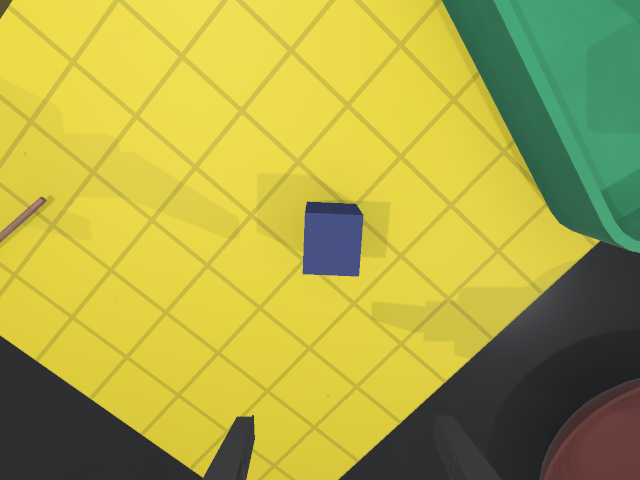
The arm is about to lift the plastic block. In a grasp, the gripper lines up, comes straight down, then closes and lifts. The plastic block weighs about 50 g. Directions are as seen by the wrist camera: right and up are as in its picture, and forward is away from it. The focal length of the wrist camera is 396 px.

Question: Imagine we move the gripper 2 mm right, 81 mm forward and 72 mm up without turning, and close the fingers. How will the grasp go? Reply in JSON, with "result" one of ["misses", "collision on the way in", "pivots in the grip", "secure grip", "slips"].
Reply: {"result": "secure grip"}

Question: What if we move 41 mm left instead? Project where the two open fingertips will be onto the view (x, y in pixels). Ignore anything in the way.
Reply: (147, 427) and (327, 425)

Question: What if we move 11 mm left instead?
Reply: (226, 426) and (406, 425)
